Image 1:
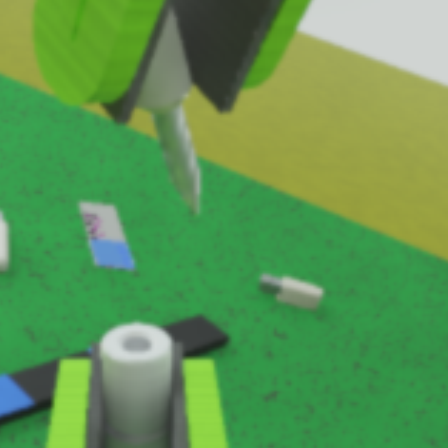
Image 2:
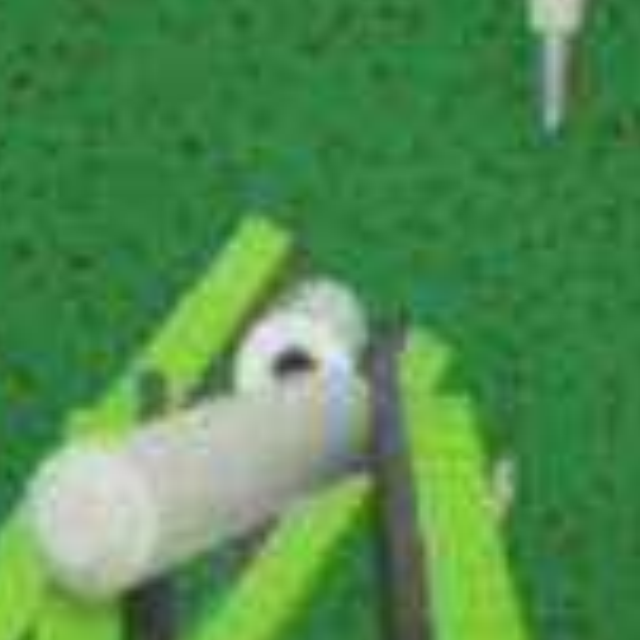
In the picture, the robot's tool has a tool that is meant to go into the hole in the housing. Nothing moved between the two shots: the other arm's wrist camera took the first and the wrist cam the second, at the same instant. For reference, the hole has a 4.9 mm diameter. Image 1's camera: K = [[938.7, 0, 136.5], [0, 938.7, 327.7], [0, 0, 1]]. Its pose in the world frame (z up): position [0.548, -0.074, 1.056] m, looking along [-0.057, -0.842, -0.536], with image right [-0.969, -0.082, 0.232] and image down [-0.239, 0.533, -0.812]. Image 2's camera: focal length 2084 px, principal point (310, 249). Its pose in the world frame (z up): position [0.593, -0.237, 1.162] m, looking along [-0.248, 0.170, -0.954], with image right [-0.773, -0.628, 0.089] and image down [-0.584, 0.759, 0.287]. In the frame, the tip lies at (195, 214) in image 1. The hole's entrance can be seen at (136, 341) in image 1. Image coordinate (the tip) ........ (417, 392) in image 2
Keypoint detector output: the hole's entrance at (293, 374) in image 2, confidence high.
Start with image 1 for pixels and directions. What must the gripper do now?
Tilt the tool's back end 15° to the right and 7° further from the camera, pivoting on its tip. Move the tool 9 mm to the left and 9 mm nearer to the camera. Then guide it straight in.
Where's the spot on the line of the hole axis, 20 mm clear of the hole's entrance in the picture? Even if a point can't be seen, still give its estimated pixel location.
(136, 223)
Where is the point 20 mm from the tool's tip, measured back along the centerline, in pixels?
(162, 94)
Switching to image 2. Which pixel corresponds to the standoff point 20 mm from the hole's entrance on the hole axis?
(268, 422)
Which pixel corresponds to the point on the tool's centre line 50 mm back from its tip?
(161, 491)
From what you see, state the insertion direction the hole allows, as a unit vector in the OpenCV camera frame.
[0.10, -0.14, 0.99]
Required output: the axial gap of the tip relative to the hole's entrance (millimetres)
17 mm
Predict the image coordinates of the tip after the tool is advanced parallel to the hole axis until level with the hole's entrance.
(425, 353)
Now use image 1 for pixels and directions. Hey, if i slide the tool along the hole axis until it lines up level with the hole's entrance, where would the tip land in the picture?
(192, 311)
